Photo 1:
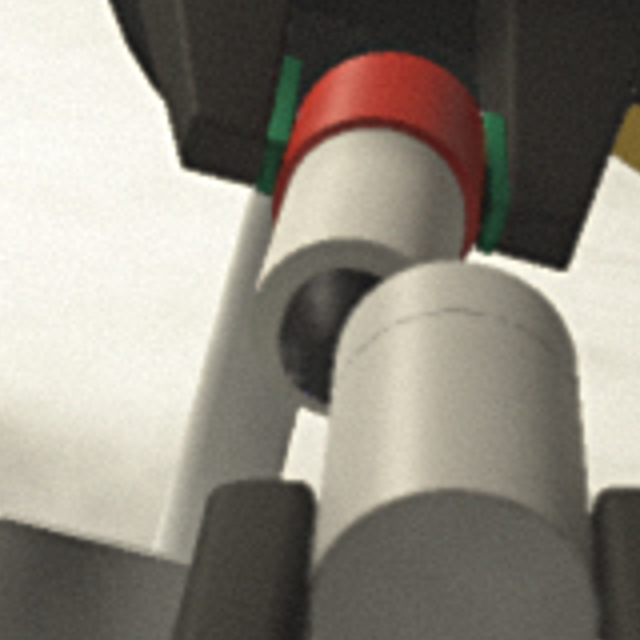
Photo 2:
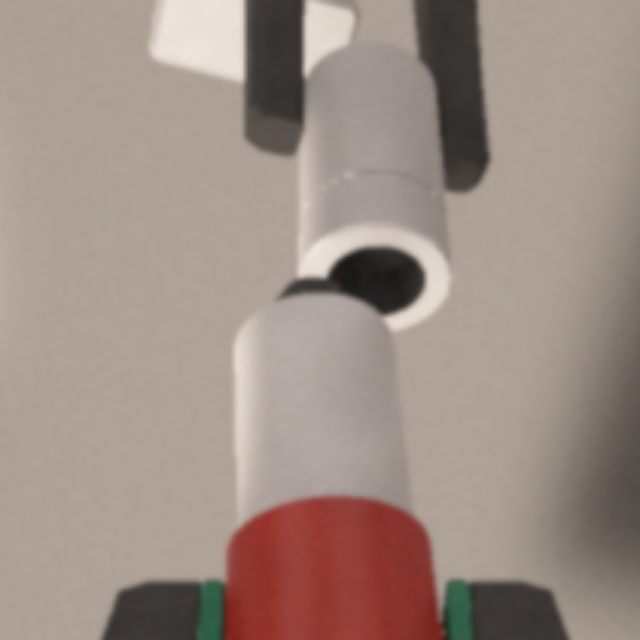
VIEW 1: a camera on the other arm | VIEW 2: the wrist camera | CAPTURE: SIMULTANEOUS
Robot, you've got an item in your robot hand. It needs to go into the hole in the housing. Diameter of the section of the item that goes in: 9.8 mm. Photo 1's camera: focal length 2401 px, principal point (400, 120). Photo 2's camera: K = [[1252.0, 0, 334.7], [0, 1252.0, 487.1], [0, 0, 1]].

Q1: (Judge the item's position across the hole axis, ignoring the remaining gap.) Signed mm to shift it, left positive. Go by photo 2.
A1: -6.5 mm
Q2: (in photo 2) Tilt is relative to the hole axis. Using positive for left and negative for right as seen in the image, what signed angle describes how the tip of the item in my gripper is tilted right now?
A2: 3°
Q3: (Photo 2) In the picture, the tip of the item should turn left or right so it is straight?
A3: right
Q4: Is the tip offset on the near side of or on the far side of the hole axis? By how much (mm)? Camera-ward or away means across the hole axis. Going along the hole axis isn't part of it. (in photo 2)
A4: near side, 6.8 mm
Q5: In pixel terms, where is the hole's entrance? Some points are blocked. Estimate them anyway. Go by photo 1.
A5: (456, 369)
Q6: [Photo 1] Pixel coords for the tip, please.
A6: (339, 371)
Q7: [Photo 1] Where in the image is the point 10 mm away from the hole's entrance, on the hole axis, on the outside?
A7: (457, 304)
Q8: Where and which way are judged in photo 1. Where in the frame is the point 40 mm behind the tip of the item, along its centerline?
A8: (385, 166)
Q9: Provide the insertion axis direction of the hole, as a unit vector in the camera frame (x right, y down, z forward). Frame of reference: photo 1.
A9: [-0.03, 0.35, -0.94]
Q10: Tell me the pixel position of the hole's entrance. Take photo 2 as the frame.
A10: (375, 282)
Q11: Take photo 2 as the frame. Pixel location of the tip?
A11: (311, 296)
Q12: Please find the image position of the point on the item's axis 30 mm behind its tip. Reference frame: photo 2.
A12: (329, 562)
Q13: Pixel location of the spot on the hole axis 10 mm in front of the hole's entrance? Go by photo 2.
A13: (379, 355)
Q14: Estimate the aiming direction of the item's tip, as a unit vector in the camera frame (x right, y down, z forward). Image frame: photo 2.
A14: [-0.06, -0.81, 0.58]
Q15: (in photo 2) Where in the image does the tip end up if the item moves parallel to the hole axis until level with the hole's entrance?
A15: (310, 235)
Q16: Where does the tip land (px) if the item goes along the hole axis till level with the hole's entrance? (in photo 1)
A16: (333, 428)
